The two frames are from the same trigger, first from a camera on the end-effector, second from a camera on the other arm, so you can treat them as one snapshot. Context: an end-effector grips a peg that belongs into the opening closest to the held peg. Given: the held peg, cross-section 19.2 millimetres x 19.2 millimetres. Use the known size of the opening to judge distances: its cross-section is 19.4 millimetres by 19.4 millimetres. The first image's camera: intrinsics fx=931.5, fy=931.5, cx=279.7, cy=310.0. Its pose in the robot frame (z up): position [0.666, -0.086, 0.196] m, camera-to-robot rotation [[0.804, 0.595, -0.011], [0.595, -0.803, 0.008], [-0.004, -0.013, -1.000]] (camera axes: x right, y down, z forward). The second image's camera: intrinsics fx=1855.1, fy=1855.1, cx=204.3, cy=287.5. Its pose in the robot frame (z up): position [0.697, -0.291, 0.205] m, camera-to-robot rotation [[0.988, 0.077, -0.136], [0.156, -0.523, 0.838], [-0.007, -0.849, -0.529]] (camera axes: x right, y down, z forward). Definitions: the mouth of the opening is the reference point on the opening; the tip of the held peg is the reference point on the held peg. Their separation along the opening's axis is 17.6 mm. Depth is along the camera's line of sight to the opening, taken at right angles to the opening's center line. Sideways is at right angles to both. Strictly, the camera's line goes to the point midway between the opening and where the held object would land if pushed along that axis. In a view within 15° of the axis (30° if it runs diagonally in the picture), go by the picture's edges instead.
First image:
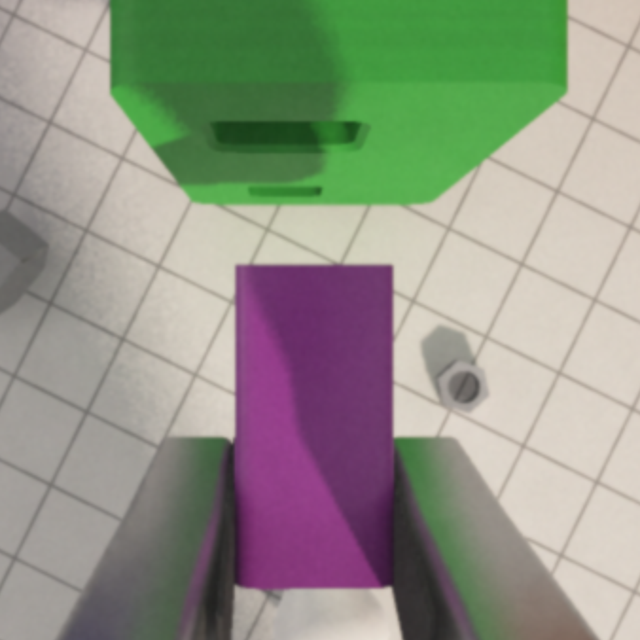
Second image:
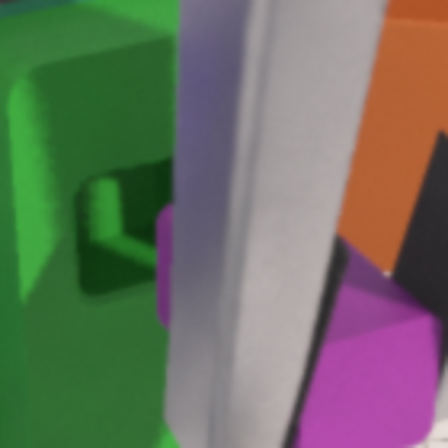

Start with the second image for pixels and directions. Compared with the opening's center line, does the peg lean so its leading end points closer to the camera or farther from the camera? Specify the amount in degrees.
0.0 deg

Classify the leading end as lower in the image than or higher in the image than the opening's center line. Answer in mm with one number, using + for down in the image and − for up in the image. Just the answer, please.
-5.3

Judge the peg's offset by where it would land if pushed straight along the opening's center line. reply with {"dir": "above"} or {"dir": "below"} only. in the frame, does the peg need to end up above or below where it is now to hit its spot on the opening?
{"dir": "below"}
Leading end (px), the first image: [312, 268]
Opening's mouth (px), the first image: [285, 138]
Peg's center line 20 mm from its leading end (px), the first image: [311, 424]
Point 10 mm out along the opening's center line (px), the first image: [285, 213]
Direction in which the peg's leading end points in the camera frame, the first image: [0.00, -1.00, 0.01]
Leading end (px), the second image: [220, 253]
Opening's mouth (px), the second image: [142, 229]
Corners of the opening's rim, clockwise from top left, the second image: [77, 185], [202, 154], [203, 270], [82, 304]
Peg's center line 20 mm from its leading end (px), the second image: [294, 325]
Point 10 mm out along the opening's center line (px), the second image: [173, 261]
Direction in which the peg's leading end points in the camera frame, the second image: [-0.46, -0.47, 0.75]
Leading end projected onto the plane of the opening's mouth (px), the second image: [162, 197]
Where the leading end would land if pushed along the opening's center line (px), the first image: [312, 131]

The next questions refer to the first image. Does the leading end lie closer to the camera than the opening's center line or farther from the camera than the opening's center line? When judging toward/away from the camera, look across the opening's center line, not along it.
Closer

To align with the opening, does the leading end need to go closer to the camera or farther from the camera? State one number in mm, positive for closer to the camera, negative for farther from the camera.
-4.2
